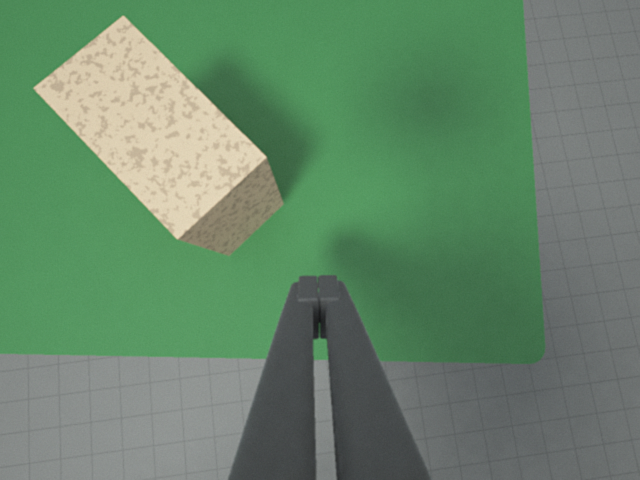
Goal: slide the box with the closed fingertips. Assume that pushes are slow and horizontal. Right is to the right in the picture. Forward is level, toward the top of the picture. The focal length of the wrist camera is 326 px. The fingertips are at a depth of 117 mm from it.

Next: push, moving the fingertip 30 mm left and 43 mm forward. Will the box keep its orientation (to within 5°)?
No.

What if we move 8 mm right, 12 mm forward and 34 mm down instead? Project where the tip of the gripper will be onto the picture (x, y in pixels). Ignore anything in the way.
(333, 264)

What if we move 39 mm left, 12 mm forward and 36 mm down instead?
(232, 265)

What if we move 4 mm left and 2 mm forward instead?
(307, 287)

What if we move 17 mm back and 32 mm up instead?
(320, 368)

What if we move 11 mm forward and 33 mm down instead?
(316, 268)

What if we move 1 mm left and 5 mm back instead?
(316, 308)

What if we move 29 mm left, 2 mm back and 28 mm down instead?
(250, 296)
